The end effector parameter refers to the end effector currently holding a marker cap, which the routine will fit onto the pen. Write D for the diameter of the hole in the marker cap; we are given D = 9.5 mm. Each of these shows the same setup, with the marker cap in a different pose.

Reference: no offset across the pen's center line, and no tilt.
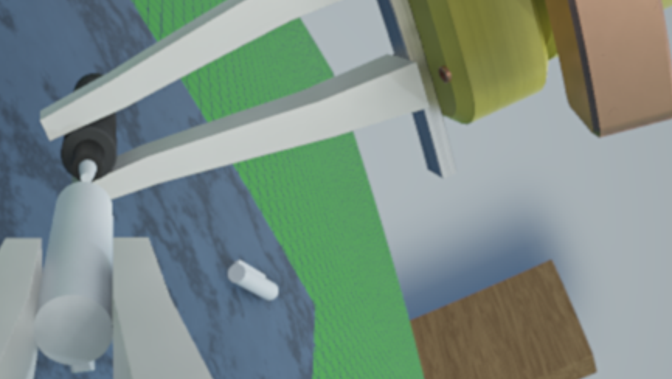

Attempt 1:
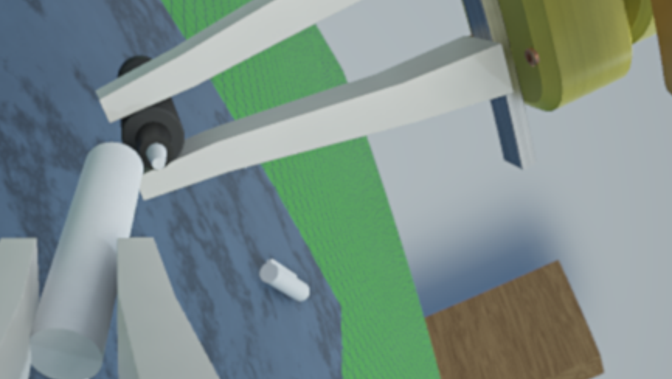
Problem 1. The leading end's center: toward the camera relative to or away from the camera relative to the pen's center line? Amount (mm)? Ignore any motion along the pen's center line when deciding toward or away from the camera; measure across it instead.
toward, 1.2 mm
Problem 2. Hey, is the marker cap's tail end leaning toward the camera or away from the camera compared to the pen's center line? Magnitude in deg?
away, 15.0°
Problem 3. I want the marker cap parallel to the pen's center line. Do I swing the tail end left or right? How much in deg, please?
right, 10.4°
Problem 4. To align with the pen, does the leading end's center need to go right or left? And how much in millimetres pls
right, 9.5 mm

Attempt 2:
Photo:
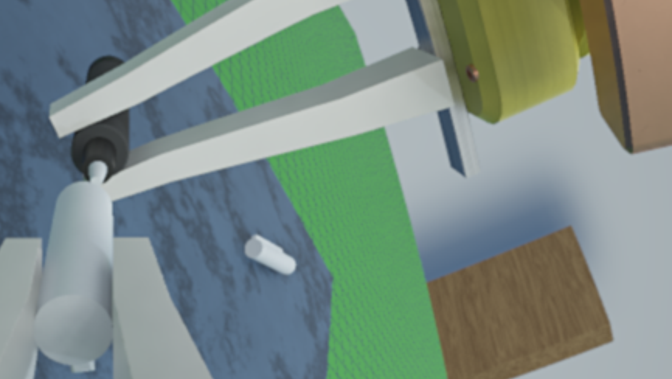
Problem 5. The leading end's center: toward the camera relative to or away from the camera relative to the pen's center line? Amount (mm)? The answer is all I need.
away, 0.7 mm
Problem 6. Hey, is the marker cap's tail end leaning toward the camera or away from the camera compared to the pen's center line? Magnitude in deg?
toward, 3.7°
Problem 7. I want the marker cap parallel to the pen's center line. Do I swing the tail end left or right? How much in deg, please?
left, 1.1°
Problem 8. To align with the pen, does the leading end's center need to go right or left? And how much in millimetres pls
right, 2.0 mm

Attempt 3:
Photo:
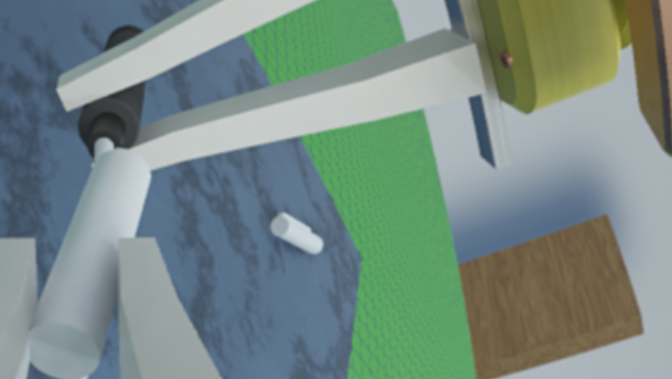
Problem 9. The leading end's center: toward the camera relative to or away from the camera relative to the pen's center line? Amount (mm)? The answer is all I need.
toward, 1.6 mm
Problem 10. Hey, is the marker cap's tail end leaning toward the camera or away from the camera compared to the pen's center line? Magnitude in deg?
away, 8.5°
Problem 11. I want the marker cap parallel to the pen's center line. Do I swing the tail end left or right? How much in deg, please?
right, 4.4°
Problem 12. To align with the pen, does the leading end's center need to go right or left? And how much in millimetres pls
left, 5.1 mm

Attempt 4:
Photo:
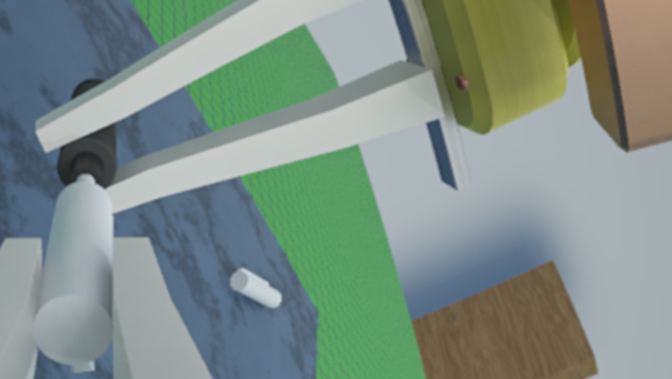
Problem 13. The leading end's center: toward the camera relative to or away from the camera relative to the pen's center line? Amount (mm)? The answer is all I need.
0.0 mm
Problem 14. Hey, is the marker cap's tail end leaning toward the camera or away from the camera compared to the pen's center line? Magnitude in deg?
0.0°
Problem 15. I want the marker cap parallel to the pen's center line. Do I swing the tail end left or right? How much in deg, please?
0.0°
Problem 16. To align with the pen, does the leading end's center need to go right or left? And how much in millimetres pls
left, 0.2 mm

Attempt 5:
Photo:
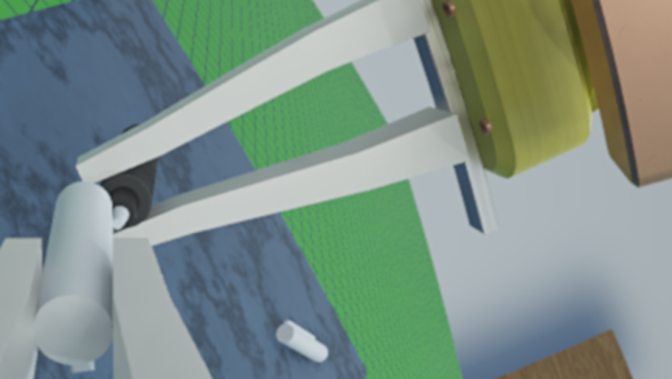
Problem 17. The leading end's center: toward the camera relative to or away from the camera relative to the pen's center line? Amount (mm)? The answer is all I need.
toward, 6.5 mm
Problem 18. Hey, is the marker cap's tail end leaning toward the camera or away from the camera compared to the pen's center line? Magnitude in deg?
away, 2.7°
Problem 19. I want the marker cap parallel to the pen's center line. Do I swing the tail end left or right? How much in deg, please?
left, 6.3°
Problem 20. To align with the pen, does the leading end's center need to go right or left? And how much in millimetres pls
right, 8.5 mm
